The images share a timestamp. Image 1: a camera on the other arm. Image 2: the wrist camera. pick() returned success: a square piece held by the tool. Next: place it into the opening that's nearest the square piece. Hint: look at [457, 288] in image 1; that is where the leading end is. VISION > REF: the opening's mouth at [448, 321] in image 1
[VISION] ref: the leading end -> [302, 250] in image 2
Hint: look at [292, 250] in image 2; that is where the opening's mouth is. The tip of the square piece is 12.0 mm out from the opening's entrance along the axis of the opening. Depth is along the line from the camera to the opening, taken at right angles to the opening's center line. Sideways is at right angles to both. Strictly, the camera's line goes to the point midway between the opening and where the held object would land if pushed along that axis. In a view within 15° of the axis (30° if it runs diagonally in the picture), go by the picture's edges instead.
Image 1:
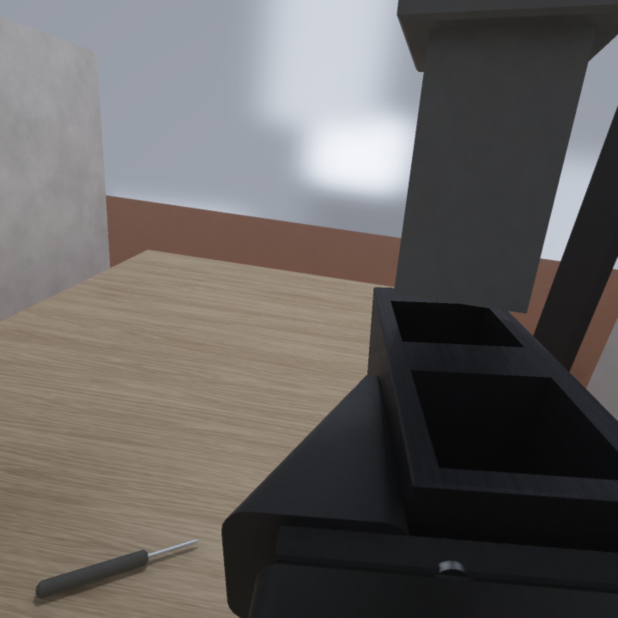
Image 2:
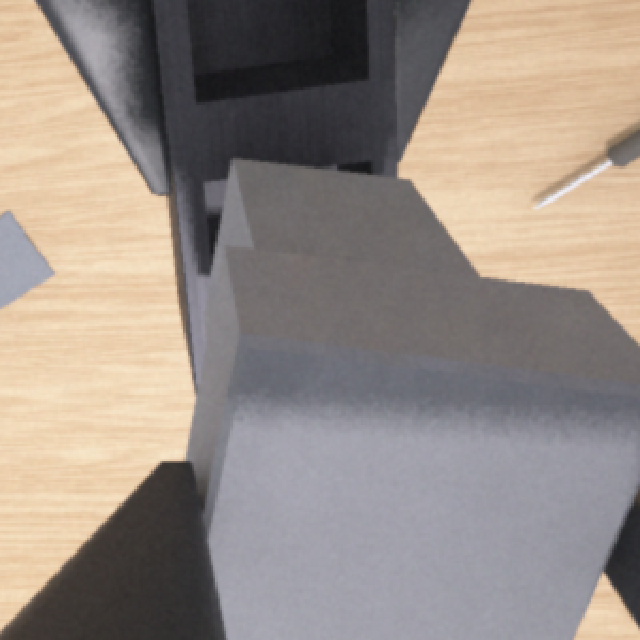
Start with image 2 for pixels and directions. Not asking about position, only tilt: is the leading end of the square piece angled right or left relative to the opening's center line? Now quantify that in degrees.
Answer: right, 4 degrees
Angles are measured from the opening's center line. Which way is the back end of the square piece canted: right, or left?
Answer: It's canted left.
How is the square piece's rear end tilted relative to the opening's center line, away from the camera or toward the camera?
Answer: away
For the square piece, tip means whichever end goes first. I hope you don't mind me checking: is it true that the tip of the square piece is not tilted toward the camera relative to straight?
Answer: No
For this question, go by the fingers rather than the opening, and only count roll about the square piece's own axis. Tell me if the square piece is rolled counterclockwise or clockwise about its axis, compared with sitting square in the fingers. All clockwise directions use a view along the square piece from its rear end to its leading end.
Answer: clockwise
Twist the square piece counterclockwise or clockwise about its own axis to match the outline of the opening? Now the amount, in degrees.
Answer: counterclockwise, 14 degrees
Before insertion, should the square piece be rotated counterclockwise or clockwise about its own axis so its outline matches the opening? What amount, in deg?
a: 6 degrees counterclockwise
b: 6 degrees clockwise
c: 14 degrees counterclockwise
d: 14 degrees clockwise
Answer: c
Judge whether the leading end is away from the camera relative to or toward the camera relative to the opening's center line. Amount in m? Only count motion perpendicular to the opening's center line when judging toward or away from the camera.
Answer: toward, 0.0035 m
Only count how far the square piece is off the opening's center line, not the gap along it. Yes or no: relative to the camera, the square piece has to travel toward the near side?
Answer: No
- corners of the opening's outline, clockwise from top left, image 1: [390, 300], [486, 304], [524, 347], [402, 341]
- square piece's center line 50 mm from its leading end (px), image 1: [492, 99]
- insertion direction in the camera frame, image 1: [-0.01, 0.93, 0.37]
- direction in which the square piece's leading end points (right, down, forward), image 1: [-0.07, 0.95, 0.31]
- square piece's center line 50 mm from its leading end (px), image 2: [347, 377]
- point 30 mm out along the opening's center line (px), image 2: [321, 303]
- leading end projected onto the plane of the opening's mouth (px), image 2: [292, 232]
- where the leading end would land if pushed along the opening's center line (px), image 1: [451, 326]
